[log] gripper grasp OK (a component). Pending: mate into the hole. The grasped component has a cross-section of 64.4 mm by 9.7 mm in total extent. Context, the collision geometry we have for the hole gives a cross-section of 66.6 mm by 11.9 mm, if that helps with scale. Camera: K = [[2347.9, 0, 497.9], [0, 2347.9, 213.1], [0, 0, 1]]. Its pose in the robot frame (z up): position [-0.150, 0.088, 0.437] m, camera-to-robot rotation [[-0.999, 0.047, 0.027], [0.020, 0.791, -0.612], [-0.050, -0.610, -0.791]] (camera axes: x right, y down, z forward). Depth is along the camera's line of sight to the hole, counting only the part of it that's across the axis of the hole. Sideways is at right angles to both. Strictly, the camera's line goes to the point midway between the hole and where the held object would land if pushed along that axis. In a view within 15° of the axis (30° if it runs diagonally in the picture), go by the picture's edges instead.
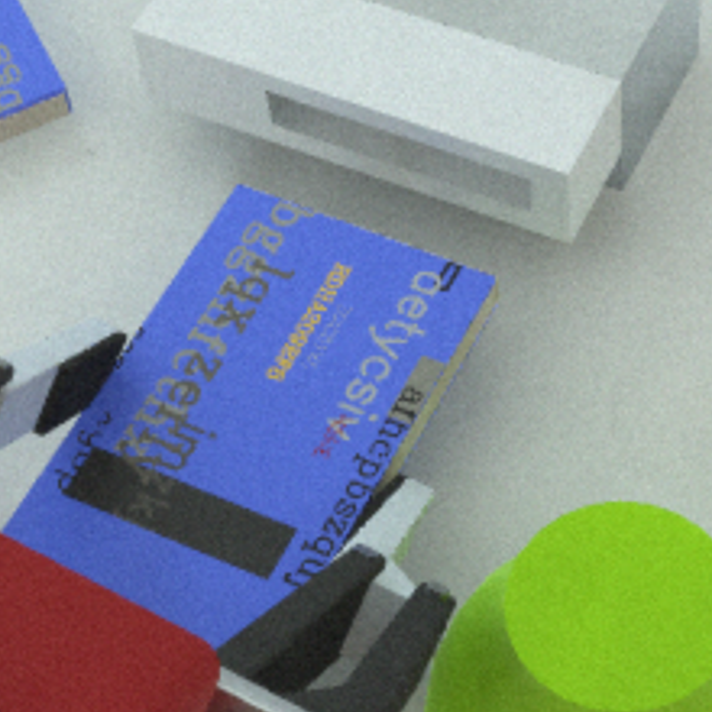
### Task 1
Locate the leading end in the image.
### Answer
x=368, y=240
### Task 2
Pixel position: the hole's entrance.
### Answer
x=397, y=151
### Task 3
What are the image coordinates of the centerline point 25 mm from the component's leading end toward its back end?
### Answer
x=315, y=324
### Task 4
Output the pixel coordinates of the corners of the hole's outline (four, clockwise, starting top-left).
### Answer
x=265, y=90, x=530, y=179, x=532, y=212, x=272, y=124
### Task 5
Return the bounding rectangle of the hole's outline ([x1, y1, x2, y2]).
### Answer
[265, 90, 532, 212]
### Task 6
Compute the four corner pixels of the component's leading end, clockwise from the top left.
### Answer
x=242, y=184, x=496, y=276, x=497, y=297, x=246, y=205
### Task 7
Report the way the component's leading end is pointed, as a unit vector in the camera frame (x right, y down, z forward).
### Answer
[0.43, -0.73, 0.54]
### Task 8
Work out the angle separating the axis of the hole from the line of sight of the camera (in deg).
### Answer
58
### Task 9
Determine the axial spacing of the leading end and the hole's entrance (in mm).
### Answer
21.0
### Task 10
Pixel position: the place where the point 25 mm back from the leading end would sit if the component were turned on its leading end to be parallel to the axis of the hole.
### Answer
x=315, y=324
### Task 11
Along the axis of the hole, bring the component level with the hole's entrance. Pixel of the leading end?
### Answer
x=410, y=172
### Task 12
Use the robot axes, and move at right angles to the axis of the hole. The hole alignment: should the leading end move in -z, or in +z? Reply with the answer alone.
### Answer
+z
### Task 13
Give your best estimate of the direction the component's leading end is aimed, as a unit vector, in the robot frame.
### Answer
[-0.45, -0.89, 0.00]
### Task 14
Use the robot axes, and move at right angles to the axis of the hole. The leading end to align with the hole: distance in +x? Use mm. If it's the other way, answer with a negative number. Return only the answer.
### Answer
2.3
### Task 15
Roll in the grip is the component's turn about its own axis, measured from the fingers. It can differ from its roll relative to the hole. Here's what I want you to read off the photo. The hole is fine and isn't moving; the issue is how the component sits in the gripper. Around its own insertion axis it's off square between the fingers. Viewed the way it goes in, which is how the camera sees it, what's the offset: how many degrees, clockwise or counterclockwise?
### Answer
12 degrees counterclockwise
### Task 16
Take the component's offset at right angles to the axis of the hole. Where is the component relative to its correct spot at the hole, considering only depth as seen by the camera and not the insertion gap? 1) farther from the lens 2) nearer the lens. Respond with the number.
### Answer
1
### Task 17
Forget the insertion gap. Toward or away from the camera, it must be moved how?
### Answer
Toward the camera
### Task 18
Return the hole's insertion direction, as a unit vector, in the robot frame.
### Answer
[-0.44, -0.90, 0.00]
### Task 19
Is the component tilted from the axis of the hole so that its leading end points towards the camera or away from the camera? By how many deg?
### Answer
0 degrees
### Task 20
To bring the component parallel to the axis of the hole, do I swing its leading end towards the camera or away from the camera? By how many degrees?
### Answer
0 degrees
